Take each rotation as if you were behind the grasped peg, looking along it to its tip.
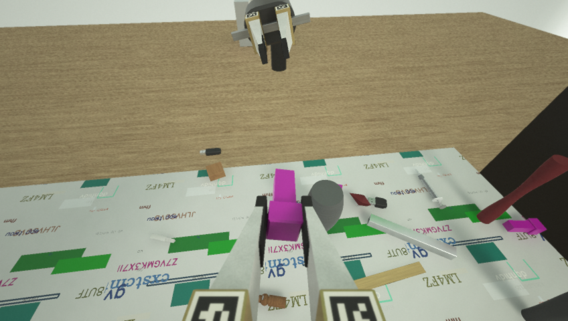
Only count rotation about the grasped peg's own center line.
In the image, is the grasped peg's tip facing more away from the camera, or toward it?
away
